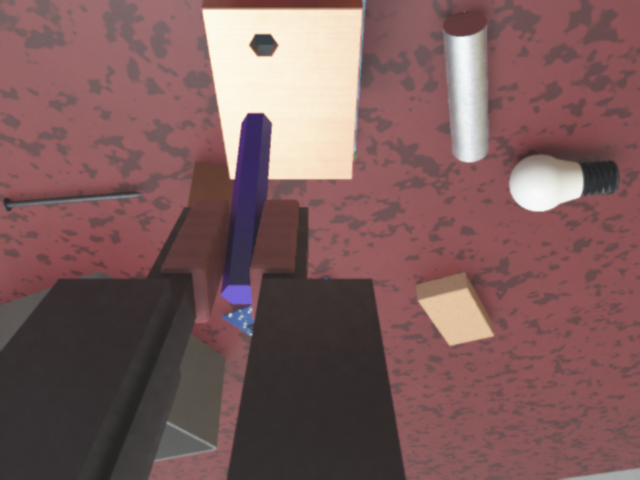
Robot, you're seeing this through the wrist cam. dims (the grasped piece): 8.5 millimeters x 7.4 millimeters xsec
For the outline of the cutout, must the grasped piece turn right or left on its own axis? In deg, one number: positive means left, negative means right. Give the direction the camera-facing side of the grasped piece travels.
0
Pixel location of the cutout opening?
(263, 45)
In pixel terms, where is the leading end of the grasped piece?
(256, 123)
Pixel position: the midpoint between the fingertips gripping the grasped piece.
(247, 223)
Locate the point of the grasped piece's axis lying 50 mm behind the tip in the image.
(242, 276)
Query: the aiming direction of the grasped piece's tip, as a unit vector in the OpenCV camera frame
[0.00, -0.79, 0.61]
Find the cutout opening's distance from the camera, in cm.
19.4 cm
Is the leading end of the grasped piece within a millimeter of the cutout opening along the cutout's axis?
No
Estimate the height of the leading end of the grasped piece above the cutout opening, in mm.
36 mm
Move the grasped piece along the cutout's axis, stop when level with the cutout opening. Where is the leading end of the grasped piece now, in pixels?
(264, 44)
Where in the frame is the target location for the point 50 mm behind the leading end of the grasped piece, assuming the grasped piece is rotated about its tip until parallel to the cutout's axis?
(242, 276)
